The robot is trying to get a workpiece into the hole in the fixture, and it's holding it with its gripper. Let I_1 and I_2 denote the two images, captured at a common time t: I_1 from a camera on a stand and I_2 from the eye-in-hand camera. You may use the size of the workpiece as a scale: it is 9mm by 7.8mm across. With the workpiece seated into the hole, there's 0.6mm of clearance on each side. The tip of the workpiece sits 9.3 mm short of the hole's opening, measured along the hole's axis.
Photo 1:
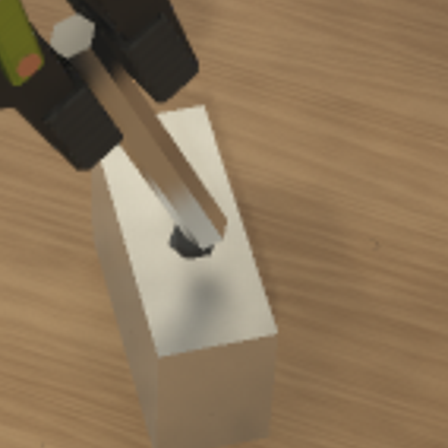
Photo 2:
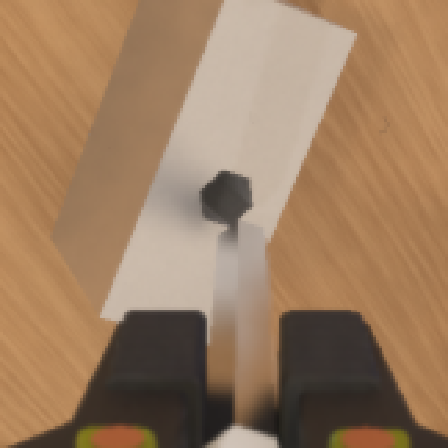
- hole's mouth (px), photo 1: (192, 239)
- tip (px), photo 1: (207, 229)
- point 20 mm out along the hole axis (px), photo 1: (195, 179)
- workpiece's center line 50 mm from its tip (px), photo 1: (122, 108)
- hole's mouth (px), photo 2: (226, 198)
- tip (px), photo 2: (243, 245)
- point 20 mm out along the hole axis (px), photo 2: (271, 240)
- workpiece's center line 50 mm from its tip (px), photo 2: (243, 364)
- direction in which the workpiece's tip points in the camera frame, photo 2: [0.02, -0.30, 0.95]
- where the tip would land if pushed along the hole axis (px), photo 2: (223, 225)
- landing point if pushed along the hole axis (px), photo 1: (205, 256)

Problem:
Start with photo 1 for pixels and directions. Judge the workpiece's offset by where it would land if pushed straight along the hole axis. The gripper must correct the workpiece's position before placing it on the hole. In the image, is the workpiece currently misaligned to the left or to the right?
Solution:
To the right

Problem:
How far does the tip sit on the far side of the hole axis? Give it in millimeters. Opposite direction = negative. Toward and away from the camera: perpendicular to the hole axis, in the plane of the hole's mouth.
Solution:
-4.0

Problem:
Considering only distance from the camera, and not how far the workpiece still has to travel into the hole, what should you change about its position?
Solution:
Move it farther from the camera

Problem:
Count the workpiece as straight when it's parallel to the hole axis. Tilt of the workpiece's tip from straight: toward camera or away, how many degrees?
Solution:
Away, 10°

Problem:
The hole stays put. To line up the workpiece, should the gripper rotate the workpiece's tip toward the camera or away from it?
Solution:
Rotate the tip 10° toward the camera.

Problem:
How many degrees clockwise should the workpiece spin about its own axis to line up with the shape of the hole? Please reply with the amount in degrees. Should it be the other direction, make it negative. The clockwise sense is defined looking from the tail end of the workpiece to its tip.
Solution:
3

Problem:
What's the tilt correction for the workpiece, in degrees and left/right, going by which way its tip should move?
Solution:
19° left

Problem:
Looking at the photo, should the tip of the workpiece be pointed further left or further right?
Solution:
It should be pointed further left.

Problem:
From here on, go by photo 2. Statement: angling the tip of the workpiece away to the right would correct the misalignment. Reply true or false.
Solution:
false
